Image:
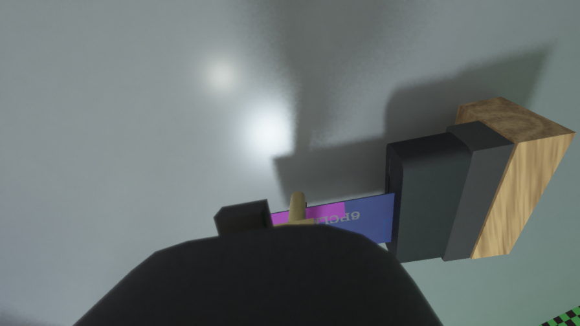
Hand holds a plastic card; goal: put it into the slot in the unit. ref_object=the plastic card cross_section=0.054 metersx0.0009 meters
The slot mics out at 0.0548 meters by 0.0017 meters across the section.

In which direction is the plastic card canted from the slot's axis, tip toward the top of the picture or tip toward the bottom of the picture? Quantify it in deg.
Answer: 0 degrees
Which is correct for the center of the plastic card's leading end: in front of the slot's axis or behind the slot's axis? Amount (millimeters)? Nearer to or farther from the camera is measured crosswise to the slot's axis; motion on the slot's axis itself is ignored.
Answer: Unclear from this view: probably between 1.0 mm behind and 12.0 mm behind. A closer look or another angle would help.
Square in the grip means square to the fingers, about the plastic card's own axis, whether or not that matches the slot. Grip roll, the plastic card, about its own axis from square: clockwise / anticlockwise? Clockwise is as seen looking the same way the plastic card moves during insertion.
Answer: clockwise
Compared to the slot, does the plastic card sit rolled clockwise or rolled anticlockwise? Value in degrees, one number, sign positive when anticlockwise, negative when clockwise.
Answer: -1
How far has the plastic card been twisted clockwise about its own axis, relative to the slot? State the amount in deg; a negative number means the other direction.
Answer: 1
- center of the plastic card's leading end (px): (392, 219)
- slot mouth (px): (388, 189)
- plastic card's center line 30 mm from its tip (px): (350, 225)
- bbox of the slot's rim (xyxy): [387, 158, 390, 216]
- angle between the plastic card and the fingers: 90 degrees
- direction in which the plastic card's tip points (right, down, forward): [0.98, -0.19, -0.09]
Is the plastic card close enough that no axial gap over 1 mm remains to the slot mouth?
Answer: yes
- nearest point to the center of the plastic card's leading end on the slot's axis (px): (388, 189)
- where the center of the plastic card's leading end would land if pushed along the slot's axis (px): (392, 219)
